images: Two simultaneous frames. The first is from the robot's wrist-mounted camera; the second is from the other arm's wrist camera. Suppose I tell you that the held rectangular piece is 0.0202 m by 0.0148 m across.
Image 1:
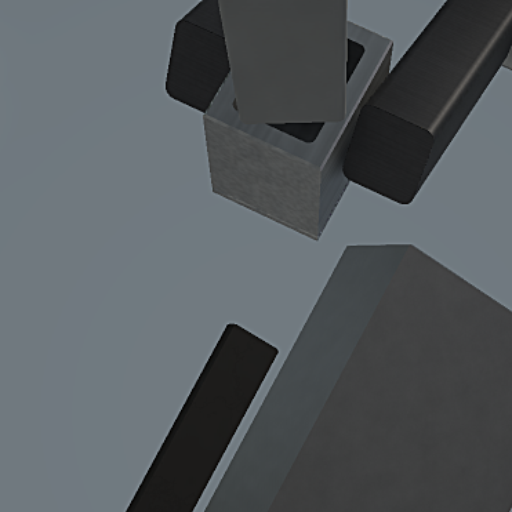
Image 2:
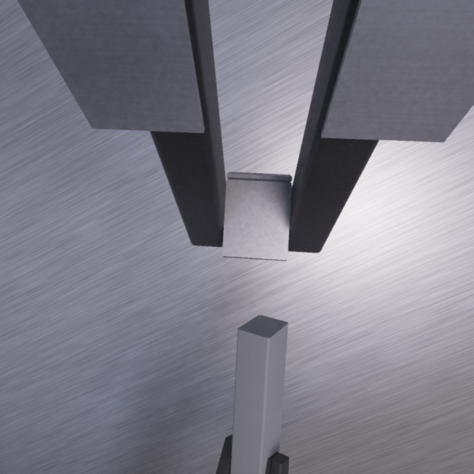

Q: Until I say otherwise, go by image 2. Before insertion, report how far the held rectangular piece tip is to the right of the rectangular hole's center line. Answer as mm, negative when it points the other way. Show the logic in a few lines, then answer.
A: Leading end at (263,325), rectangular hole at (254,255)
Gap along the axis ≈ 30.7 mm
Pushed straight in, it lands at (268,253)
Its miss has a component of 13.4 px to the right
Scale that way ≈ 2.49 px/mm
Offset = 13.4 / 2.49 = 5.4 mm
=> 5.4

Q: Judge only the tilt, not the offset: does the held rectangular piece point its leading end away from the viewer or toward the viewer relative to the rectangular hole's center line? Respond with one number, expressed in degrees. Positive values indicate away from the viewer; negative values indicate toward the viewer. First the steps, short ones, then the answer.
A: Leading end at (263,325)
50 mm back along its center line: (257,432)
If it were straight, that would be at (256,440)
The difference has a component of 7.2 px away from the viewer
At about 1.51 px/mm, that's 7.2 / 1.51 = 4.8 mm
Its back end leans asin(4.8 / 50) = 6° that way, so its leading end points toward the viewer
=> -6

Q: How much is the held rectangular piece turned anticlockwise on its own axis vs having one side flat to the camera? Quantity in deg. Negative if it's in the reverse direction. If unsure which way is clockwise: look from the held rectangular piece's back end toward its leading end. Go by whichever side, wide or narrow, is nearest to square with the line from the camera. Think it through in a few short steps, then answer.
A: Across its leading end, its midline runs from (248,321) to (279,330)
Square to the camera, that would run from (246,323) to (281,327)
So it's rolled about 25° anticlockwise
=> 25

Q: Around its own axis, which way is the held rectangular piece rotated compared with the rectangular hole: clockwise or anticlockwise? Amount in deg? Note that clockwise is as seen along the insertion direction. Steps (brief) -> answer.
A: Across its leading end, its midline runs from (248,321) to (279,330)
Matched to the rectangular hole, that would run from (246,324) to (281,326)
So it's rolled about 28° anticlockwise
=> anticlockwise, 28 degrees

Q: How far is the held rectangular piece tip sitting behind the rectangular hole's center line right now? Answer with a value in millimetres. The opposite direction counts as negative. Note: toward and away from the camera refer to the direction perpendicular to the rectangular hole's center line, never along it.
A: 14.1

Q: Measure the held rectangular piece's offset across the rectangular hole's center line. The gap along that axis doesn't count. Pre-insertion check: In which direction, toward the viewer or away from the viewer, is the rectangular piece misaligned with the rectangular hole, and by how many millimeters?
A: Away from the viewer, 14.1 mm

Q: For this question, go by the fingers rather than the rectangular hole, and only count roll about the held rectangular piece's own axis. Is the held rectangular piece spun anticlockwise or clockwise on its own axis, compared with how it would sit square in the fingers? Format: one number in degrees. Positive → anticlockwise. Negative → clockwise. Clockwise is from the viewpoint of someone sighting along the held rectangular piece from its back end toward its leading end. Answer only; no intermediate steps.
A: 0
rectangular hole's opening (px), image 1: (299,77)
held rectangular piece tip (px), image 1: (291,55)
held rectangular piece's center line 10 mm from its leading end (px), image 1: (289,19)
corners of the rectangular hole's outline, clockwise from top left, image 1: (286,11), (367,47), (312,145), (229,107)
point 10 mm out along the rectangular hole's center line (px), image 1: (299,43)
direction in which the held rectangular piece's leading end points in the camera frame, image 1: [0.03, 0.19, 0.98]
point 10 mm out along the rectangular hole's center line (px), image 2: (253,281)
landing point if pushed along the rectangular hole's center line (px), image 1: (291,158)

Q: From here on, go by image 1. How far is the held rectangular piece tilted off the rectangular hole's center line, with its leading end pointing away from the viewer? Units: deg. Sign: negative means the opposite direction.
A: 5
